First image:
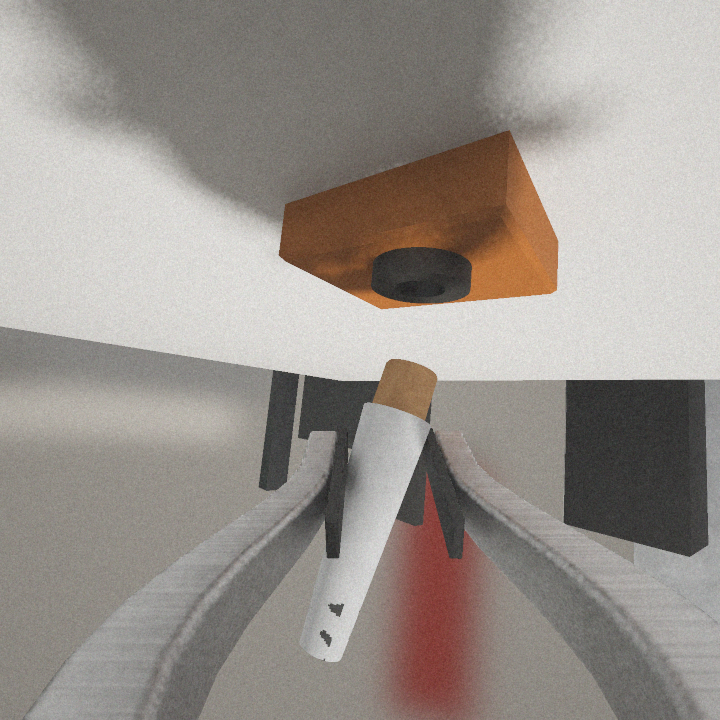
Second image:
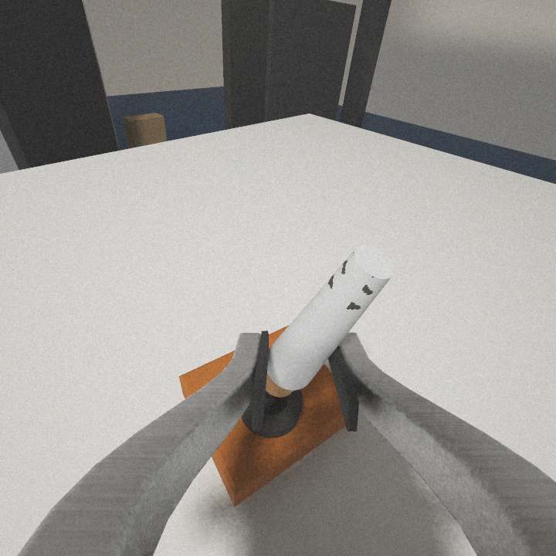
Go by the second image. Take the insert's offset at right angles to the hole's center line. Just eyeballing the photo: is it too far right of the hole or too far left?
It's too far right.
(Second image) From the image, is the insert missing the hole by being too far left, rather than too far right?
No
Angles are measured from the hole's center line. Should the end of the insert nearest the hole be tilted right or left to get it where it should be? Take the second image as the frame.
right
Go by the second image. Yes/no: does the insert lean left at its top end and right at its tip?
no
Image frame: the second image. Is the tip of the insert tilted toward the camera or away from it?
away
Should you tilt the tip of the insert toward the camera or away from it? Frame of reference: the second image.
toward
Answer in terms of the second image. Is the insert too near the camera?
Yes
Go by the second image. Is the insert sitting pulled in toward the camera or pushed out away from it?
Pulled in toward the camera, 5 mm.
